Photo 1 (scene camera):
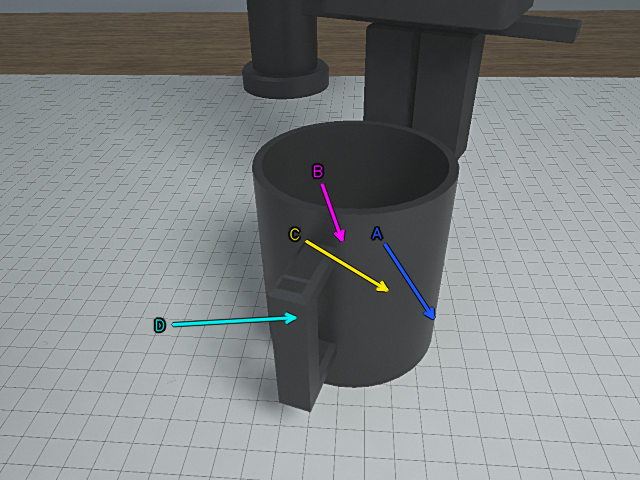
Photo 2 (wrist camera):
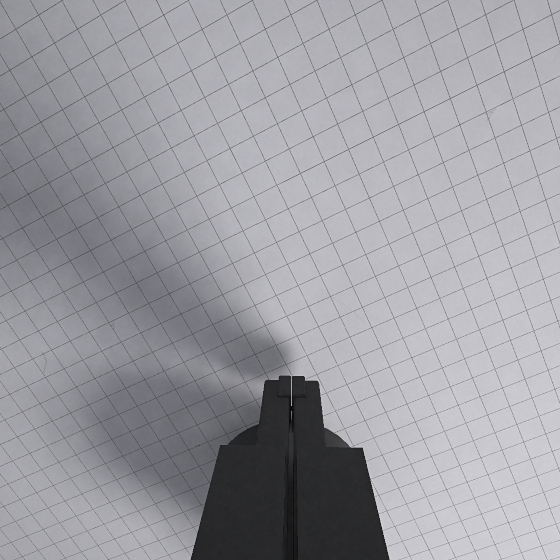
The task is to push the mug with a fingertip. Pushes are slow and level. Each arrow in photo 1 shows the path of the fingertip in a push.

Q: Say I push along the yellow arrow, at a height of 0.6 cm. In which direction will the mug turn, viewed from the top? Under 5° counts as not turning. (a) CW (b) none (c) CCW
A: a
